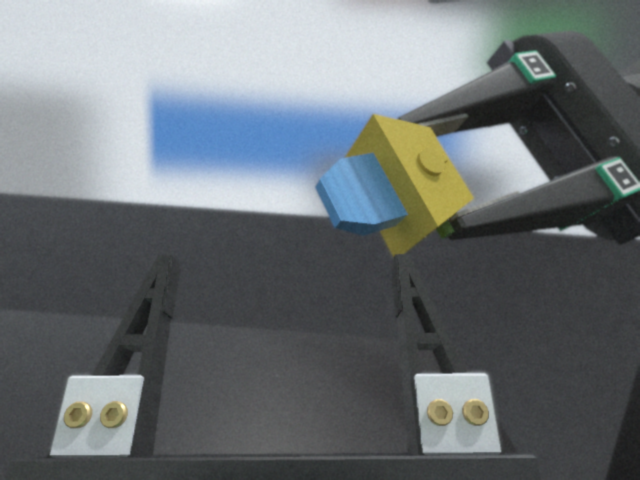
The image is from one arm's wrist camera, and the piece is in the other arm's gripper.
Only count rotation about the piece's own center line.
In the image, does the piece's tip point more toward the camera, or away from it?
toward
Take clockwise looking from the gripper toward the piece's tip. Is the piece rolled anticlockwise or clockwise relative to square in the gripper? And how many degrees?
0°
